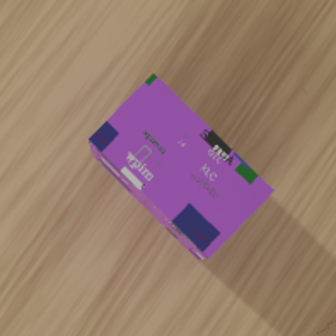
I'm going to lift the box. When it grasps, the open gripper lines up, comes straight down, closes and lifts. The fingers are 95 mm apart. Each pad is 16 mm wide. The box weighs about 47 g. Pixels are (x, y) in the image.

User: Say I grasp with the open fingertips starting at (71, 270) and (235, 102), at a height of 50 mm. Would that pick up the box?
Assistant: Yes.
